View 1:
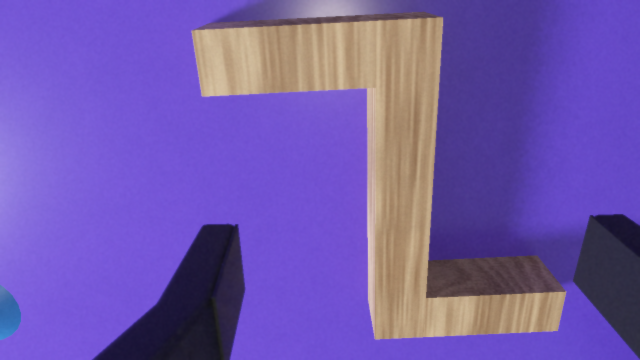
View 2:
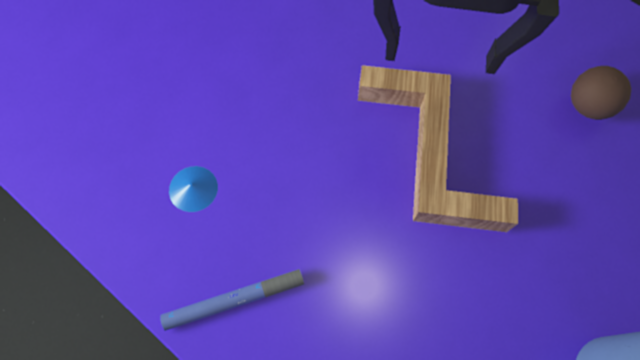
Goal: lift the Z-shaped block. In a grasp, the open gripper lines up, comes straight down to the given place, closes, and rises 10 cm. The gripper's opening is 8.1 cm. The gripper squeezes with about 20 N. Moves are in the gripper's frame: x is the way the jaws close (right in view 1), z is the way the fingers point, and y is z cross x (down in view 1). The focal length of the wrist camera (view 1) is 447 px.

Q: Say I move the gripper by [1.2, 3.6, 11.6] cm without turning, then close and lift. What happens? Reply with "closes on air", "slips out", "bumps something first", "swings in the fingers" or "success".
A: success
